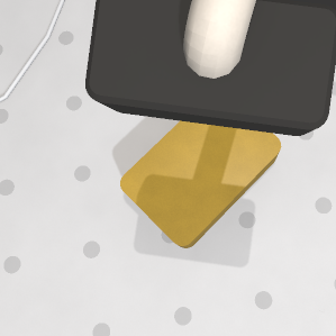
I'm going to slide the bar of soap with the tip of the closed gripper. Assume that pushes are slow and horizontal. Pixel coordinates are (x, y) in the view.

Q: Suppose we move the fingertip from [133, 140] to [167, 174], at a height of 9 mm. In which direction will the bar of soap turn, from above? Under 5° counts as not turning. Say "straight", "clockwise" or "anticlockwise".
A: anticlockwise
